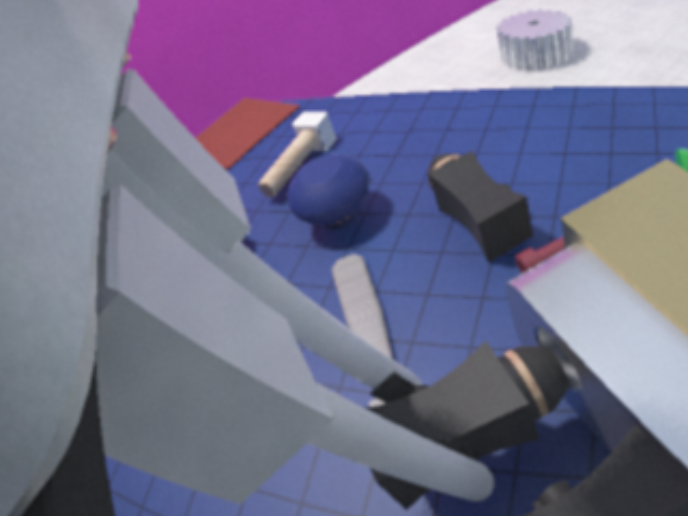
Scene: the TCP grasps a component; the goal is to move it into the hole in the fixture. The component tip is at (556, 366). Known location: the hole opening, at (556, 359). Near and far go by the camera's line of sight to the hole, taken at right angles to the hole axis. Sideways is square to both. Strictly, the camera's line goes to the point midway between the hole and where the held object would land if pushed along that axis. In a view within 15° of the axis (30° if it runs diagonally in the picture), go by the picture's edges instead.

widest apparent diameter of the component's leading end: 48 px
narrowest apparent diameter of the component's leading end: 10 px
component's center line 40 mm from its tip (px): (438, 431)
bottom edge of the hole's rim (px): (577, 390)
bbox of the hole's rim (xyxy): [535, 328, 579, 390]
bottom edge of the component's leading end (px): (569, 387)
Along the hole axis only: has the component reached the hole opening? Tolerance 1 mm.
yes
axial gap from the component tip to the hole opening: 1 mm
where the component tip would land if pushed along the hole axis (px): (559, 365)
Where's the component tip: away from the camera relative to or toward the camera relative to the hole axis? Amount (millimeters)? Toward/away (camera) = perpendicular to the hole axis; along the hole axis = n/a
Unclear from this view: somewhere between 1 mm toward and 11 mm away. I'd look again from closer, or from another side.
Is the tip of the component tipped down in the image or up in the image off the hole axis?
down
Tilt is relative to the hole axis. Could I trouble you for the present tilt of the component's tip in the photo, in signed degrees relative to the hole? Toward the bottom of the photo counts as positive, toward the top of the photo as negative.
+3°
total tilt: 3°
